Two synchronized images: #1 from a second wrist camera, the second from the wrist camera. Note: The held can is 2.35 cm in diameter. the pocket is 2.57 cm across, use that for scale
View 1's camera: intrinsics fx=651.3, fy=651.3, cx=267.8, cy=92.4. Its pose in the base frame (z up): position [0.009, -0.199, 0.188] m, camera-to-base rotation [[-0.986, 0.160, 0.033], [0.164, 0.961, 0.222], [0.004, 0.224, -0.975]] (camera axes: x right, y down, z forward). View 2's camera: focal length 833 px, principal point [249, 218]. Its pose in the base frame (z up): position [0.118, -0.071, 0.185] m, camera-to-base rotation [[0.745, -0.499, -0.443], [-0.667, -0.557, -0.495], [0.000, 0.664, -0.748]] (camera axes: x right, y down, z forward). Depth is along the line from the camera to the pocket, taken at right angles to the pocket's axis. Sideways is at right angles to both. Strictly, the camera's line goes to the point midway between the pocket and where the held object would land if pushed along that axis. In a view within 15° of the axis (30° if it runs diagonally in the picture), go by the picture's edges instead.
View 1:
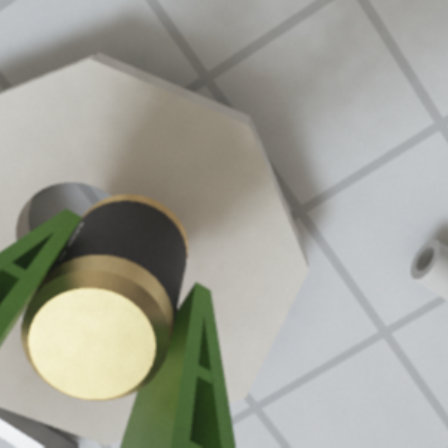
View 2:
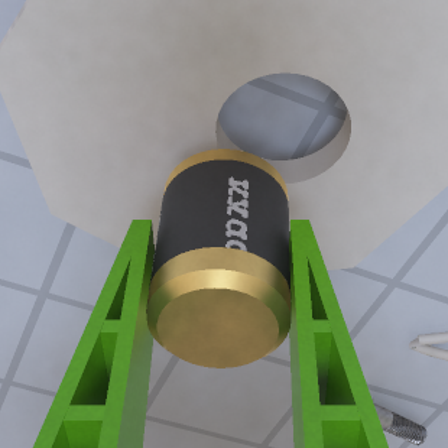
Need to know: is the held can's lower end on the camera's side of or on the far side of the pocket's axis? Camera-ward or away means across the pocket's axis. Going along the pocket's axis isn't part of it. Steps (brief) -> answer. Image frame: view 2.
View 2: leading end at [226, 191], pocket at [283, 131]
View 1: leading end at [132, 243], pocket at [74, 237]
Let g be the gap along the axis, d the offset away from view 2's camera, and s the offset to the right in view 2
s ≈ -10.9 mm
In view 2 it looks 10.8 mm out along the axis: 0.58 g + 0.81 d + 0.05 s = 10.8
In view 1 it looks -4.8 mm out along the axis: 0.5 g - 0.87 d + 0.03 s = -4.8
Solving: g = 6.9 mm, d = 9.1 mm
Final answer: far side
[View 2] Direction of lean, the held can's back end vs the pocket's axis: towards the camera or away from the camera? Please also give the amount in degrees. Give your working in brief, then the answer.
Leading end at [226, 191]
30 mm back along its center line: [219, 309]
If it were straight, that would be at [222, 309]
The difference has a component of 0.0 px away from the camera
At about 4.13 px/mm, that's 0.0 / 4.13 = 0.0 mm
Its back end leans asin(0.0 / 30) = 0° that way
Final answer: 0 deg
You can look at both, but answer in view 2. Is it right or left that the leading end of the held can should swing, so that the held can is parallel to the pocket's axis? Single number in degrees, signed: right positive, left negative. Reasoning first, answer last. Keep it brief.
Leading end at [226, 191]
30 mm back along its center line: [219, 309]
If it were straight, that would be at [222, 309]
The difference has a component of 3.6 px left
At about 6.1 px/mm, that's 3.6 / 6.1 = 0.6 mm
Its back end leans asin(0.6 / 30) = 1° that way, so its leading end points right
Final answer: -1
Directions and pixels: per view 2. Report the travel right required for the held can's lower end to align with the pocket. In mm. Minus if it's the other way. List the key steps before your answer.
Leading end at [226, 191], pocket at [283, 131]
Gap along the axis ≈ 6.8 mm
Pushed straight in, it lands at [227, 169]
Its miss has a component of 56.5 px left
Scale that way ≈ 5.17 px/mm
Offset = 56.5 / 5.17 = 10.9 mm
Final answer: 10.9
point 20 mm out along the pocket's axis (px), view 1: [44, 284]
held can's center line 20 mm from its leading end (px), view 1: [112, 295]
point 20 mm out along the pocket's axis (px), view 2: [286, 199]
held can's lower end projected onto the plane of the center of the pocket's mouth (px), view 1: [138, 229]
